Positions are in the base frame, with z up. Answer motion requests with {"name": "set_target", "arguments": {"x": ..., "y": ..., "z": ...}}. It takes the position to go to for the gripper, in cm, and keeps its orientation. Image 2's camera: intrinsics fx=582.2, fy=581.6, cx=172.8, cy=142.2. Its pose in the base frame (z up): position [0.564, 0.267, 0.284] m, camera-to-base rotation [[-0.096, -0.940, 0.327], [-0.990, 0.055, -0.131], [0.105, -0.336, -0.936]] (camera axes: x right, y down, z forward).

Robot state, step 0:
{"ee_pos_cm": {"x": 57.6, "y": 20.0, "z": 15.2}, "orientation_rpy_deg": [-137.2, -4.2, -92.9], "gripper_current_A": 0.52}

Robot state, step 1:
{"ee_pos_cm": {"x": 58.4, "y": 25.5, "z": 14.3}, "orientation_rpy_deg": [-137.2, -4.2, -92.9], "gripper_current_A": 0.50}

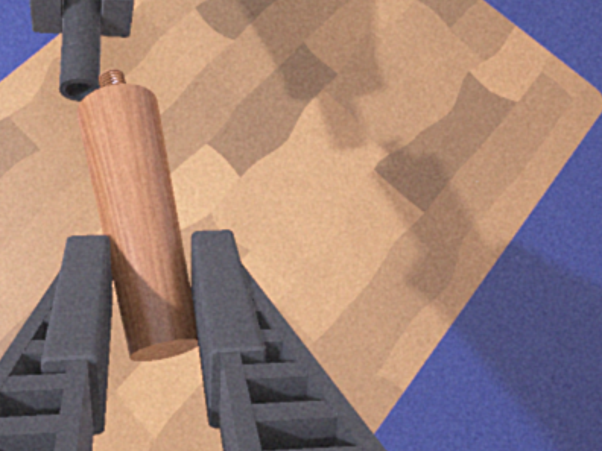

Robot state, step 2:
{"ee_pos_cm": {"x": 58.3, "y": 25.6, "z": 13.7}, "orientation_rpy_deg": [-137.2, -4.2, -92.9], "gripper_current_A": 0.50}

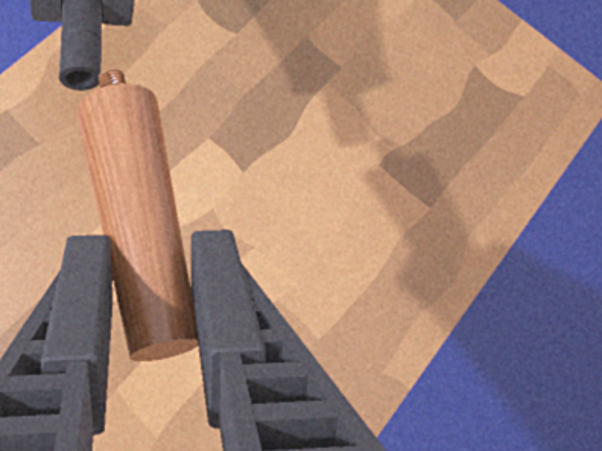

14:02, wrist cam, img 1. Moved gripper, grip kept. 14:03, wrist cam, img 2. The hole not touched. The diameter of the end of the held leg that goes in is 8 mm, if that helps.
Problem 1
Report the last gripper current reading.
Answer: 0.50 A
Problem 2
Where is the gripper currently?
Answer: {"x": 58.3, "y": 25.6, "z": 13.7}
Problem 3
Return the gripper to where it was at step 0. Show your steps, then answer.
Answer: Now at {"x": 58.3, "y": 25.6, "z": 13.7}
Move by {"x": -0.7, "y": -5.6, "z": 1.5}
x: 58.3 - 0.7 = 57.6
y: 25.6 - 5.6 = 20.0
z: 13.7 + 1.5 = 15.2
Answer: {"name": "set_target", "arguments": {"x": 57.6, "y": 20.0, "z": 15.2}}
